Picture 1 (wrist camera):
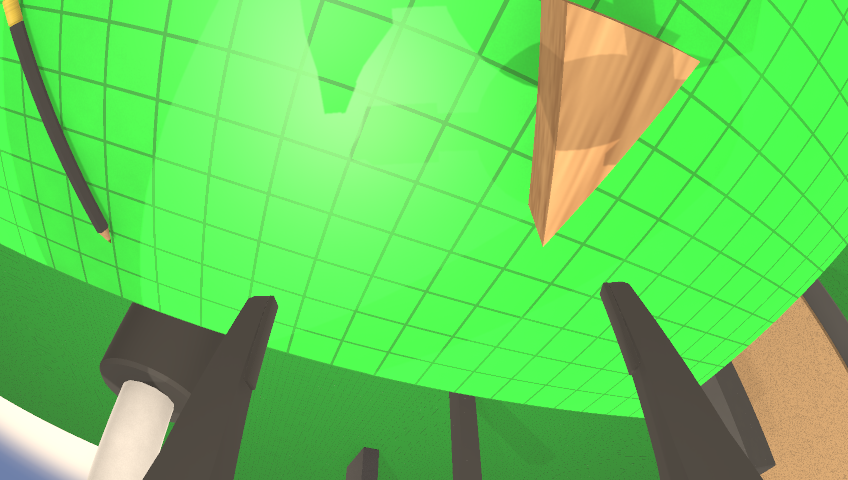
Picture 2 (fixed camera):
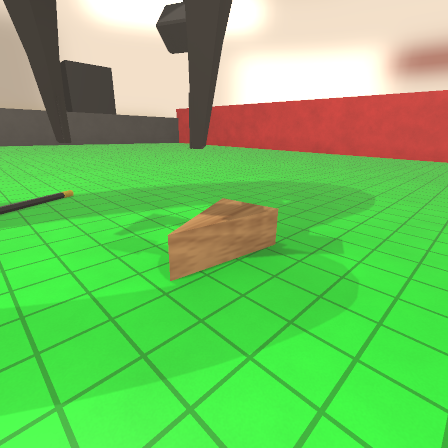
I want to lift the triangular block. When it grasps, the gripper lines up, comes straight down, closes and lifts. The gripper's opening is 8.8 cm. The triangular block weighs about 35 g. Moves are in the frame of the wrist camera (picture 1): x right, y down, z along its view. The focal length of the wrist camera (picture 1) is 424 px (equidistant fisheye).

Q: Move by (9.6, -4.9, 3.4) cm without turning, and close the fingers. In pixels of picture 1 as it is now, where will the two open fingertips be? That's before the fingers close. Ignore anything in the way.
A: (578, 150) and (755, 157)

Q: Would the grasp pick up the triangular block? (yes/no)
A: no
